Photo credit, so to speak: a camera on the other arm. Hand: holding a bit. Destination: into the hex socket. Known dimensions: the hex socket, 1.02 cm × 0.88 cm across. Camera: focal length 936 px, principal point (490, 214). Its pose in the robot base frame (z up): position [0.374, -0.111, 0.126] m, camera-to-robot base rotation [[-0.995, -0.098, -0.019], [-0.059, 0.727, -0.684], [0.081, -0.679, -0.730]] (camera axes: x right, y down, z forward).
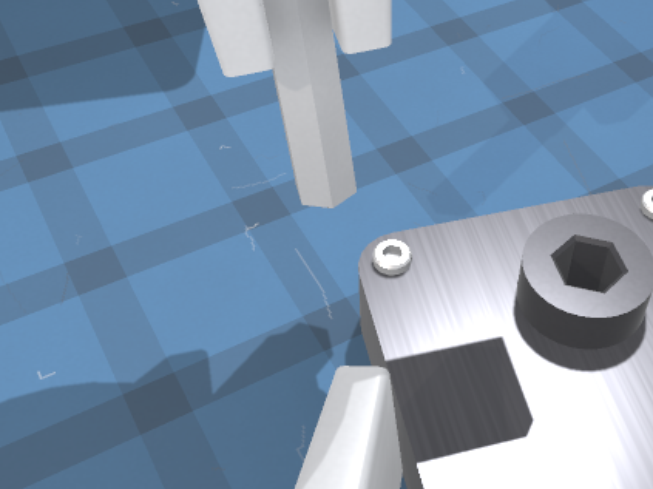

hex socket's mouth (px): (589, 263)
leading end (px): (326, 191)
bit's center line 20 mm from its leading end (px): (306, 79)
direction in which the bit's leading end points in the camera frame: [0.02, 0.74, 0.67]
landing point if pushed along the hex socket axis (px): (327, 199)
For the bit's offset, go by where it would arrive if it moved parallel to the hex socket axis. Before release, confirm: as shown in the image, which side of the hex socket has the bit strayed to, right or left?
Left
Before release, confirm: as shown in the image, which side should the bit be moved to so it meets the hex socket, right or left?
Right
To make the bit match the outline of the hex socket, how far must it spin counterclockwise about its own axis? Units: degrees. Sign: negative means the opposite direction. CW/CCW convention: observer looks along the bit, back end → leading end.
0
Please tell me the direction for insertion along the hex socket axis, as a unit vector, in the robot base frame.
[0.00, 0.00, -1.00]
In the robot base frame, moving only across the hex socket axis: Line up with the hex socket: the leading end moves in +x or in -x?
-x
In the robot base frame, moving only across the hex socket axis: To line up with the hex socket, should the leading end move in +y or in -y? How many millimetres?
8 mm +y
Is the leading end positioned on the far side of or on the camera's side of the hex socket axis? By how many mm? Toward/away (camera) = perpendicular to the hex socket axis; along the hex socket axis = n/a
9 mm to the far side
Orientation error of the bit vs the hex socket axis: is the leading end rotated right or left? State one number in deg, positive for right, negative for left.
6
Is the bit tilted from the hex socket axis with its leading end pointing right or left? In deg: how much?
6° right
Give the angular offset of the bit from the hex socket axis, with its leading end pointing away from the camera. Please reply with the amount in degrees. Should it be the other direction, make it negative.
-5
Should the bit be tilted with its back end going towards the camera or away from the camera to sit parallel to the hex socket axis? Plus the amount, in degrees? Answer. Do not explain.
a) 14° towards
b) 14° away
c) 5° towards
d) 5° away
c
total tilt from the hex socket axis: 7°
